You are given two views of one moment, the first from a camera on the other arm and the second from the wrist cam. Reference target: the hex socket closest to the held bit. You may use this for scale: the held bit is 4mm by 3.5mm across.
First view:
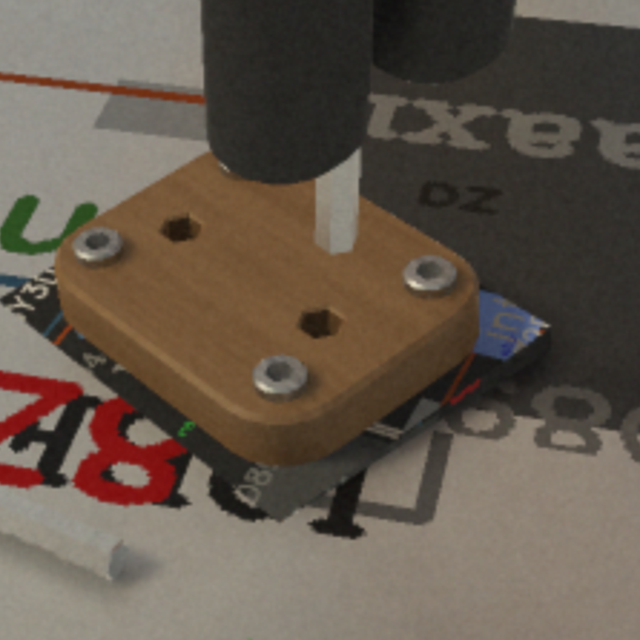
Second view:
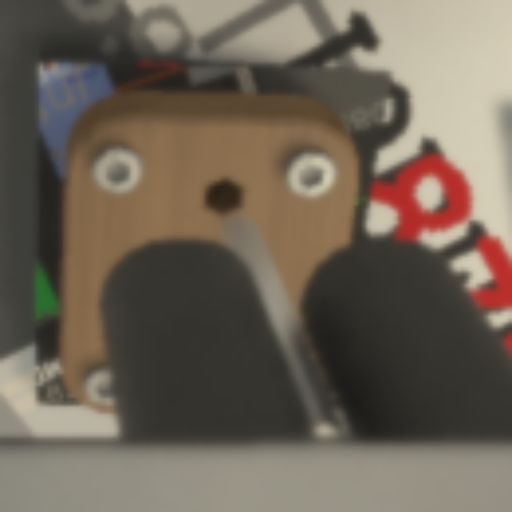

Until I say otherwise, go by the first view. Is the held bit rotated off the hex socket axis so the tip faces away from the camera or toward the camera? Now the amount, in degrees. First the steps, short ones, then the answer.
Tip at (335, 240)
10 mm back along its center line: (338, 164)
If it were straight, that would be at (330, 154)
The difference has a component of 9.7 px toward the camera
At about 6.85 px/mm, that's 9.7 / 6.85 = 1.4 mm
Its tail end leans asin(1.4 / 10) = 8° that way, so its tip points away from the camera
Answer: 8° away
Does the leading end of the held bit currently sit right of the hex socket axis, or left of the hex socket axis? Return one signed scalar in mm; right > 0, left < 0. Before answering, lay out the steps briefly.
Tip at (335, 240), hex socket at (321, 321)
Gap along the axis ≈ 12.0 mm
Pushed straight in, it lands at (341, 336)
Its miss has a component of 19.4 px right
Scale that way ≈ 10.38 px/mm
Offset = 19.4 / 10.38 = 1.9 mm
Answer: +1.9
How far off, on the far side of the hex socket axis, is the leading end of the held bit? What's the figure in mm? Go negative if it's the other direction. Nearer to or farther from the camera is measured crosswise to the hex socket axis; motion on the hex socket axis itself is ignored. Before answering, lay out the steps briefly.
The first view: tip at (335, 240), hex socket at (321, 321)
The second view: tip at (237, 231), hex socket at (223, 197)
Let g be the gap along the axis, d the offset away from the first view's camera, and s the offset to the right in the first view
s ≈ 1.9 mm
In the first view it looks 7.4 mm out along the axis: 0.74 g + 0.67 d = 7.4
In the second view it looks 0.8 mm across the axis (right is positive): -0.81 d - 0.58 s = 0.8
Solving: g = 12.1 mm, d = -2.3 mm
Answer: -2.3
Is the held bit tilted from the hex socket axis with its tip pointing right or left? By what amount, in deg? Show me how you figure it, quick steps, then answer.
Tip at (335, 240)
10 mm back along its center line: (338, 164)
If it were straight, that would be at (330, 154)
The difference has a component of 6.6 px right
At about 11.34 px/mm, that's 6.6 / 11.34 = 0.6 mm
Its tail end leans asin(0.6 / 10) = 3° that way, so its tip points left
Answer: 3° left
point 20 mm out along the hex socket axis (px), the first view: (309, 158)
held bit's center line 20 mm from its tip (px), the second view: (272, 320)
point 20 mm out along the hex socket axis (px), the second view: (240, 301)
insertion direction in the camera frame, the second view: [0.02, -0.60, 0.80]
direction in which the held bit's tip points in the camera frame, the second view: [-0.03, -0.48, 0.88]
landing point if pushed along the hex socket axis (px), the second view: (226, 172)
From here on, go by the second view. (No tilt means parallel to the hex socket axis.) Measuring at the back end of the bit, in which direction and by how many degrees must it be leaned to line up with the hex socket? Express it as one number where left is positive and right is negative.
+5°
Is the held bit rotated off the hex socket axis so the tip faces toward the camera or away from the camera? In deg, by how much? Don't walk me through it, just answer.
7° away
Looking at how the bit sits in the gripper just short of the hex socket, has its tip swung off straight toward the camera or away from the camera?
Its tip has swung 7° away from the camera.
